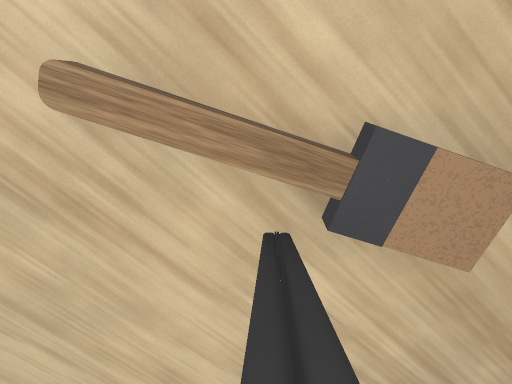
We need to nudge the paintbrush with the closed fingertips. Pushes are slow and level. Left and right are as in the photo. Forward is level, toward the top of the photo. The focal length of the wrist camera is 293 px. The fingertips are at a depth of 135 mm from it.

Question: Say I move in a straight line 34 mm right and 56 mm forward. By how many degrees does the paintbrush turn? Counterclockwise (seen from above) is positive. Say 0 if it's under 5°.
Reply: -17
